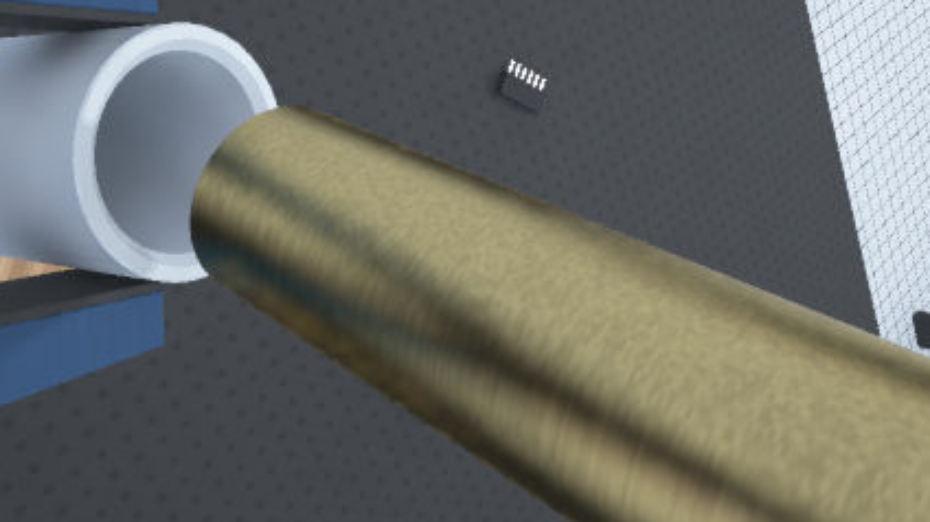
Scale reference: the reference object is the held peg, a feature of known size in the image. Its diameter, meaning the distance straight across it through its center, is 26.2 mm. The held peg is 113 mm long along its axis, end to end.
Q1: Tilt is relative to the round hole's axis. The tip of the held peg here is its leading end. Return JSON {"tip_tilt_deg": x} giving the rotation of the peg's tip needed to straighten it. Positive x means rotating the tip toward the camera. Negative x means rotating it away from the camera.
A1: {"tip_tilt_deg": 6}
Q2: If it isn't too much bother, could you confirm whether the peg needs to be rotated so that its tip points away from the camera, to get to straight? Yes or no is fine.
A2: No
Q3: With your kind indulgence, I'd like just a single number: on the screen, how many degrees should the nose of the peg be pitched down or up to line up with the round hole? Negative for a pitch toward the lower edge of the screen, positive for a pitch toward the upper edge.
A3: -16°
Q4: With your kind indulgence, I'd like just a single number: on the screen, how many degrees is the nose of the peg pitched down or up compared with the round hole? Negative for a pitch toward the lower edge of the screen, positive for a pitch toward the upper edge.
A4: +16°
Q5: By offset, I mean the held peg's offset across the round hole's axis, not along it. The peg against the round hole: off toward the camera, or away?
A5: toward the camera
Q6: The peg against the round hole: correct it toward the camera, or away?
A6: away
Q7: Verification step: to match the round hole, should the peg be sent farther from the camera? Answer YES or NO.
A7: YES
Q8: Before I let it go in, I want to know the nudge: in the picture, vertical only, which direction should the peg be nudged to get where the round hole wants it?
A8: Up
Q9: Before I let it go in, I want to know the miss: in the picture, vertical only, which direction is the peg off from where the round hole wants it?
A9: Down
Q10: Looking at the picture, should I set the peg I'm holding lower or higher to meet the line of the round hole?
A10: higher
